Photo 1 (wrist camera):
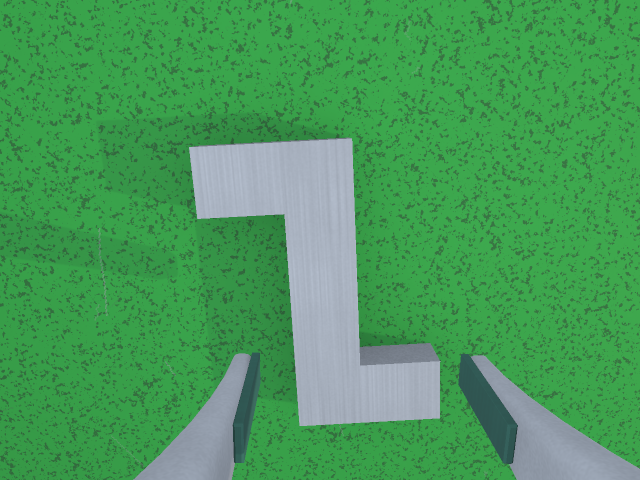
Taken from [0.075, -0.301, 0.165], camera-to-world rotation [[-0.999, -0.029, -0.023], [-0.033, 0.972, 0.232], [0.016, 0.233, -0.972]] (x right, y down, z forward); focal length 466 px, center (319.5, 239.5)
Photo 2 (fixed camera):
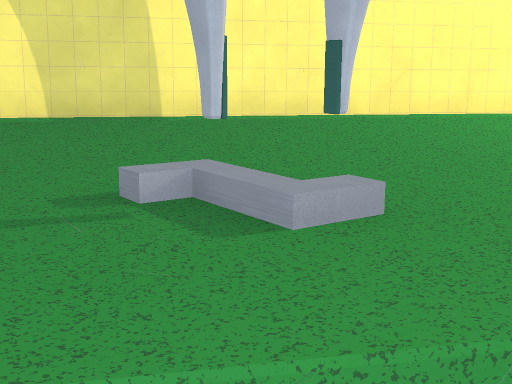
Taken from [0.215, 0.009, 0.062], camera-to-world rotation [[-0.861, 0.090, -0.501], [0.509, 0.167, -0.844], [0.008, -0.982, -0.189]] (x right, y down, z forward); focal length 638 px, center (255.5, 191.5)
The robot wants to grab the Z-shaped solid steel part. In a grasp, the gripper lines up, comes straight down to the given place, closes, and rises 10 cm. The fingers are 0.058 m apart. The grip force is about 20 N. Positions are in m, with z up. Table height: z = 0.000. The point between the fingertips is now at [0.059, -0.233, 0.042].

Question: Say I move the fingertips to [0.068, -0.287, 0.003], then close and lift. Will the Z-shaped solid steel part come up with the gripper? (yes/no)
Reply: no
